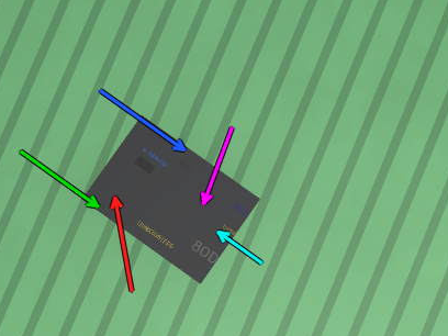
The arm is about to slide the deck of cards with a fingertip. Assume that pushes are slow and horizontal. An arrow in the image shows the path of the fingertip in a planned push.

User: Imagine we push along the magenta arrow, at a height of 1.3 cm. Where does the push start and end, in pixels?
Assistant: From [231, 128] to [203, 203]

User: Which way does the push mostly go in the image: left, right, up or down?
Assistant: down

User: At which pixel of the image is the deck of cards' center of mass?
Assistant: [171, 198]

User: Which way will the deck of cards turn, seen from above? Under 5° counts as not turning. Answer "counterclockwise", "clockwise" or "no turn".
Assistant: clockwise
